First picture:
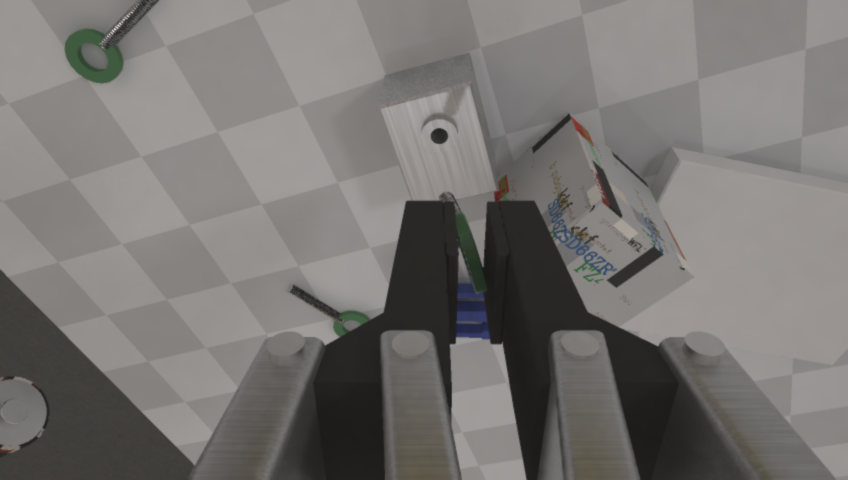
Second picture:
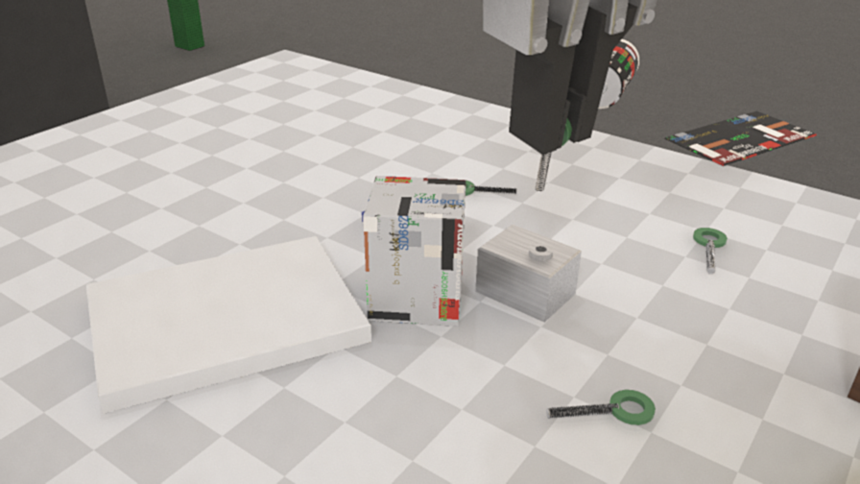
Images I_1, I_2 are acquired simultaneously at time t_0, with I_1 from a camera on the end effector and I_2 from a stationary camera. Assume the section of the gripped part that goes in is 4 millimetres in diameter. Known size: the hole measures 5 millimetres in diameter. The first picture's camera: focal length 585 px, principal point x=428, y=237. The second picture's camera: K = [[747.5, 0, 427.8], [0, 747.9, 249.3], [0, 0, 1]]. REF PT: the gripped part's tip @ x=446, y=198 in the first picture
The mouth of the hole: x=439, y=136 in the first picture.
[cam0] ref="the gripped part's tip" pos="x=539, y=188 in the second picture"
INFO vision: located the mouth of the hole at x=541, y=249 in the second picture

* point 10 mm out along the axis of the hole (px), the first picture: x=438, y=153
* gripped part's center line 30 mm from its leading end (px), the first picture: x=467, y=249
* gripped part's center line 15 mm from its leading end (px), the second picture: x=544, y=160
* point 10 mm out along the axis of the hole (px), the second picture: x=543, y=228
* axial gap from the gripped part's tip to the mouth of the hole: 28.4 mm
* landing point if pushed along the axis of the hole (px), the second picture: x=533, y=248
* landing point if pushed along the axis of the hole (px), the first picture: x=446, y=143
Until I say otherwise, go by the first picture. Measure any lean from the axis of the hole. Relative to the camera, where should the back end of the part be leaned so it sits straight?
Away from the camera
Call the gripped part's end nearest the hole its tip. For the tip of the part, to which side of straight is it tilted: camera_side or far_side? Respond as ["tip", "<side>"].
["tip", "far_side"]
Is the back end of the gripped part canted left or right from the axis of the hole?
right
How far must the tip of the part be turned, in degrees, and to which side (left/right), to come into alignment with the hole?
8.2 degrees, right
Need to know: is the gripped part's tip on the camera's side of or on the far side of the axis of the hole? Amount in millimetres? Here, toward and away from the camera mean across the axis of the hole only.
far side, 2.4 mm
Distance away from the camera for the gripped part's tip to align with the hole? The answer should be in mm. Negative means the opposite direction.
-2.4
